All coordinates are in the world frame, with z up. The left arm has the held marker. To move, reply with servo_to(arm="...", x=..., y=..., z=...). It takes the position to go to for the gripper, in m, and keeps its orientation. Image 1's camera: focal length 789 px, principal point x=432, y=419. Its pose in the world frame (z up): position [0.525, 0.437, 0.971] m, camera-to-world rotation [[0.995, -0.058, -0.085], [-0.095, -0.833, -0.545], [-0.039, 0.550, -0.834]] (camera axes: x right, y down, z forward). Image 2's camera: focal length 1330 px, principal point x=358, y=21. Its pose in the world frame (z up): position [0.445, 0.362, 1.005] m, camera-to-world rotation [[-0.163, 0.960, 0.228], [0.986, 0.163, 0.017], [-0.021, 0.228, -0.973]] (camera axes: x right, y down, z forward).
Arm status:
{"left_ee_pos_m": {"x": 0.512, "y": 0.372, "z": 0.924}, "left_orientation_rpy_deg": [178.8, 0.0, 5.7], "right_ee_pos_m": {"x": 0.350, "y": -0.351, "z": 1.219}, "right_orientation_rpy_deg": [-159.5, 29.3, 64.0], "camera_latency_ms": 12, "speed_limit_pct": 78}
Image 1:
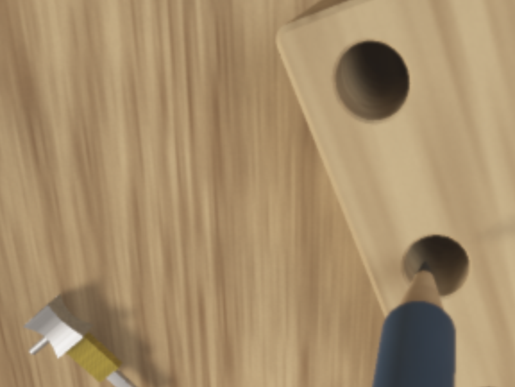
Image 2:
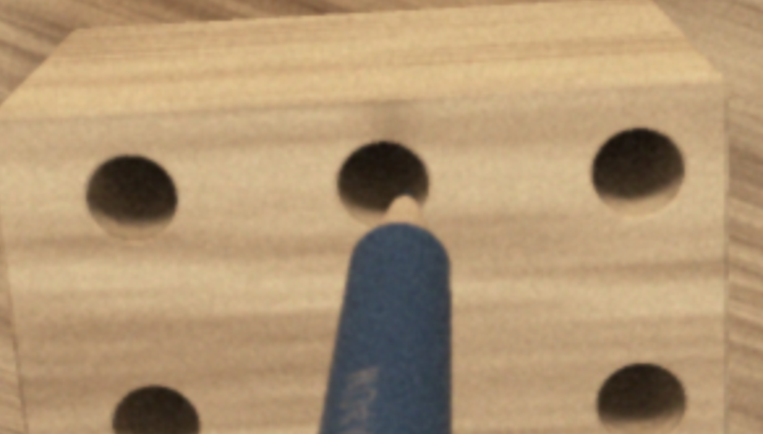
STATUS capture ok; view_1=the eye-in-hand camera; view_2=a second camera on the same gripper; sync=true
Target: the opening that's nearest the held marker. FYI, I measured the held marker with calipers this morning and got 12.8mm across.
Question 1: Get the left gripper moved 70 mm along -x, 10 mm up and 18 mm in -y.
servo_to(arm="left", x=0.442, y=0.354, z=0.934)
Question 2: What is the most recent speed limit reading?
78%
